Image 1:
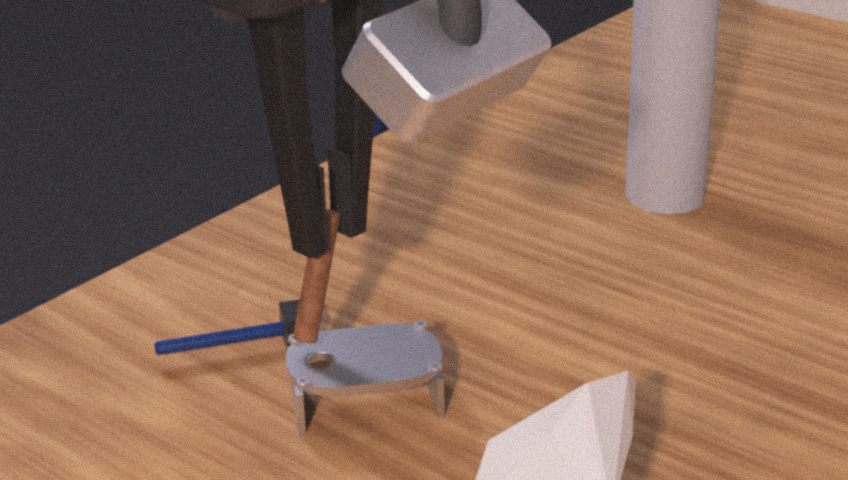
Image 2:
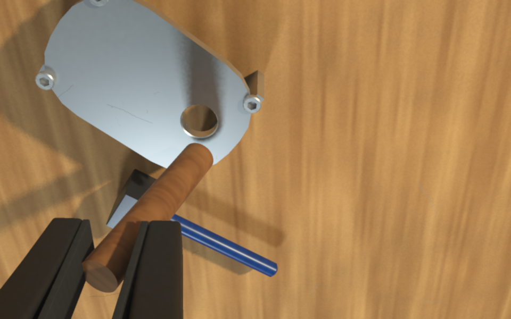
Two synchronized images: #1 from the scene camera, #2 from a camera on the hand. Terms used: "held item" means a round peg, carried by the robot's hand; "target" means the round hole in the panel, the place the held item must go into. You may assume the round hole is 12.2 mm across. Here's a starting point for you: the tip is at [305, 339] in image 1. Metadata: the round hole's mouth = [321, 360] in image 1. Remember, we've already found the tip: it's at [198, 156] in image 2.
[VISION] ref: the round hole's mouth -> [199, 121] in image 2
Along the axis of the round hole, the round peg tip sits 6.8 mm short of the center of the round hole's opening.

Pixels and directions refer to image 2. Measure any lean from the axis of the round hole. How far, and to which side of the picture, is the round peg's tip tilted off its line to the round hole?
19° to the right

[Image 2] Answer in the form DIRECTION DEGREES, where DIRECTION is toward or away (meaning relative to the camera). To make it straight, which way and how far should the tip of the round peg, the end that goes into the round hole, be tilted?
away 6

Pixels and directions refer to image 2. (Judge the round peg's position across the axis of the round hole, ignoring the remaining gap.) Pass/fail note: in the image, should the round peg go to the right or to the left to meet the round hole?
To the left

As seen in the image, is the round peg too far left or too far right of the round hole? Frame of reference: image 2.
Too far right

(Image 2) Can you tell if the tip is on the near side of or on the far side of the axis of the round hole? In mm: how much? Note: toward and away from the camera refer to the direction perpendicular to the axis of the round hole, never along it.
far side, 9 mm

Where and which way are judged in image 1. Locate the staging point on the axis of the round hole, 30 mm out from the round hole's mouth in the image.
[318, 301]

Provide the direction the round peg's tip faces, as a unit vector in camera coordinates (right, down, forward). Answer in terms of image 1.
[-0.19, 0.95, 0.23]

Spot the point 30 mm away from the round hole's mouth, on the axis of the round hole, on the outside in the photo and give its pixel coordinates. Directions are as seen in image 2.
[188, 170]

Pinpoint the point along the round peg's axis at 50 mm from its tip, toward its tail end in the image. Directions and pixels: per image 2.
[116, 255]

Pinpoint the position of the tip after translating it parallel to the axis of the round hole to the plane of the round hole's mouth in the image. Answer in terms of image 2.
[200, 146]

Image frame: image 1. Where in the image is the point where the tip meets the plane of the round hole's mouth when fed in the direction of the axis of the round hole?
[305, 352]

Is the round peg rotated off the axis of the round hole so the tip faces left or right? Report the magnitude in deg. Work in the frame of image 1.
left, 13 degrees

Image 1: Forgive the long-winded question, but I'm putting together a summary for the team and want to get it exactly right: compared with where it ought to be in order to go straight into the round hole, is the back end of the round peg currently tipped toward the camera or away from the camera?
Away

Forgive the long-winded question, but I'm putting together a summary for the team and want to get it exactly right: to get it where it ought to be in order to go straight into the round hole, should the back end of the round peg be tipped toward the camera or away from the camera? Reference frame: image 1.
Toward

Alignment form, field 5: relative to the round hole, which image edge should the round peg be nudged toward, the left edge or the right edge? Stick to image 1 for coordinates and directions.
Right edge
